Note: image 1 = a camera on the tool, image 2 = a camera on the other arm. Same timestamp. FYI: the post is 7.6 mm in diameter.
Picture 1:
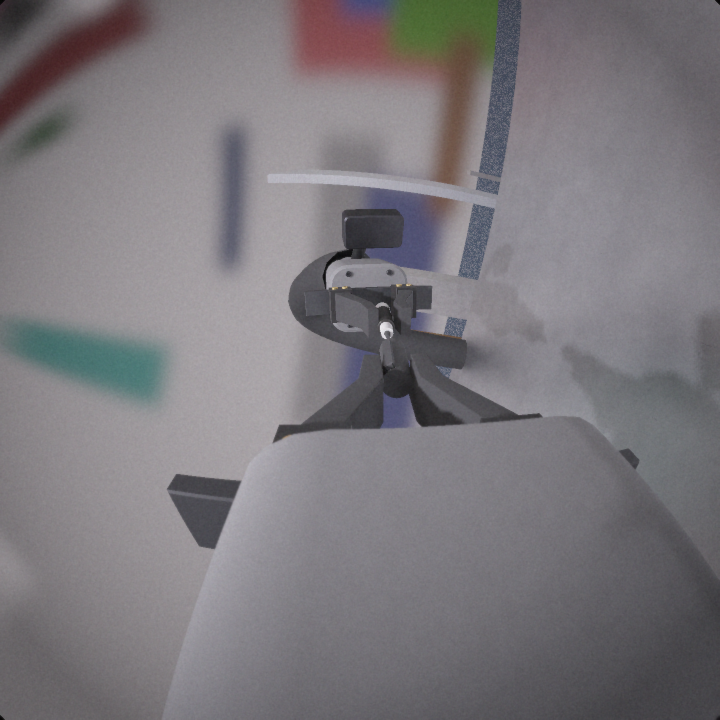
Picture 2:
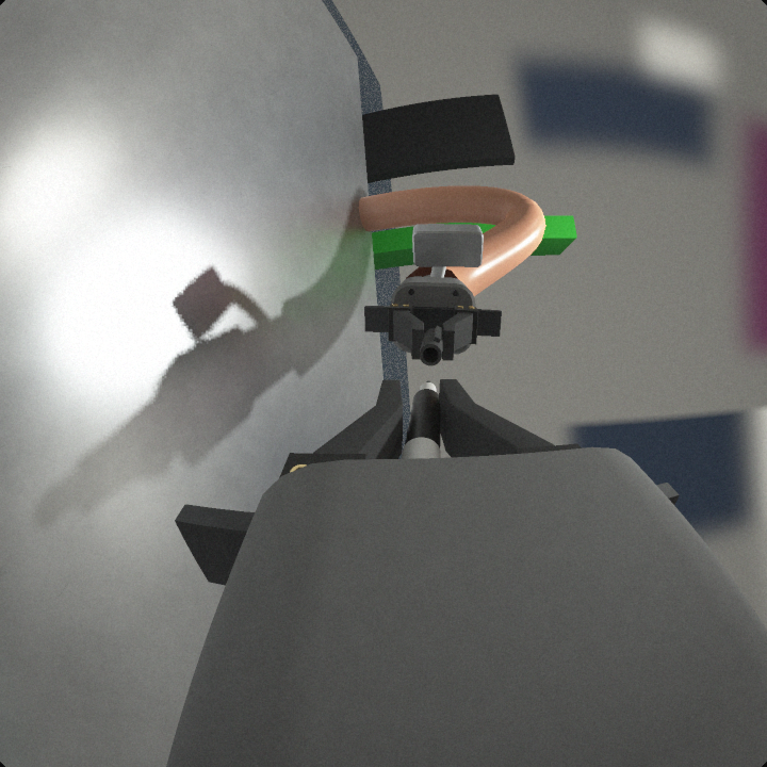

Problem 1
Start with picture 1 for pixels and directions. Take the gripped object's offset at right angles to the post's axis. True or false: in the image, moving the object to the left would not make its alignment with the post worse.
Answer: True
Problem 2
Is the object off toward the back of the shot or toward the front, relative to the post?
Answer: Toward the front
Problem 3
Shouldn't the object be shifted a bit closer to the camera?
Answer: No
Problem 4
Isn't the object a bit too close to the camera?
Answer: Yes
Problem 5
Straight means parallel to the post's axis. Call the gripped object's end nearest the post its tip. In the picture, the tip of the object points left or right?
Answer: right
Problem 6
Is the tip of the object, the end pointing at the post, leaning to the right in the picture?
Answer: Yes
